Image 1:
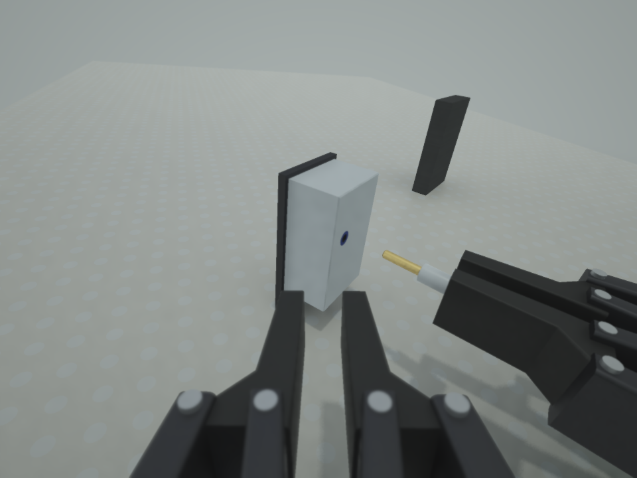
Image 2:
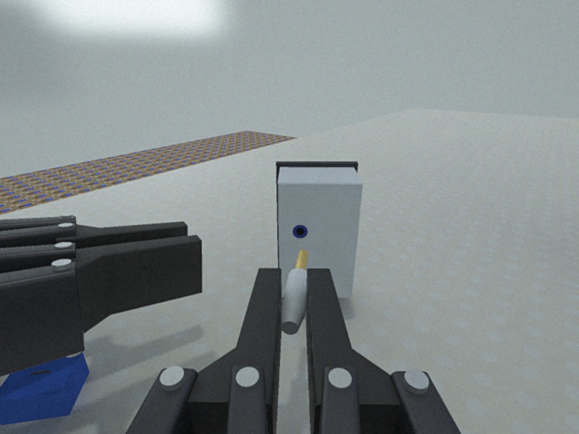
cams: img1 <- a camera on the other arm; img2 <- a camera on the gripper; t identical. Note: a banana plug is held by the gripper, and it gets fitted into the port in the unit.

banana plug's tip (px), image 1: [383, 253]
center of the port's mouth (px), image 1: [344, 238]
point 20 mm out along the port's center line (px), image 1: [383, 254]
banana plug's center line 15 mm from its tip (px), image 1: [415, 268]
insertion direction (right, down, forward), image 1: [-0.83, -0.36, 0.43]
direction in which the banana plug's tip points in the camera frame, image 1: [-0.76, -0.41, 0.51]
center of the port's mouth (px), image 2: [300, 231]
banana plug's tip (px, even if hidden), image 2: [303, 252]
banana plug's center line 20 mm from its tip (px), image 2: [298, 280]
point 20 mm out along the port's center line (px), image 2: [300, 253]
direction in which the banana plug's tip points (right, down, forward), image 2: [0.13, -0.41, 0.90]
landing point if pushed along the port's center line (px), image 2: [302, 231]
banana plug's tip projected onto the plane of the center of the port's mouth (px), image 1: [345, 237]
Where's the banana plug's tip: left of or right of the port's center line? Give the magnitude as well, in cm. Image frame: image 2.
0.1 cm right
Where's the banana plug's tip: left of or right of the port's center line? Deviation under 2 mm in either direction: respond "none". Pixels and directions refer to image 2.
none
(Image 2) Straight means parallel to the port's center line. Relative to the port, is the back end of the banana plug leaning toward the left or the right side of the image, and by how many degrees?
Toward the left side, 7 degrees
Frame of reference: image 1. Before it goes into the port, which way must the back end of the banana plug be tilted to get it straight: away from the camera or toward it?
The back end must be tilted 6° away from the camera.
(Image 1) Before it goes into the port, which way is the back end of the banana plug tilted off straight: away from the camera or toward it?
The back end is tilted 6° toward the camera.
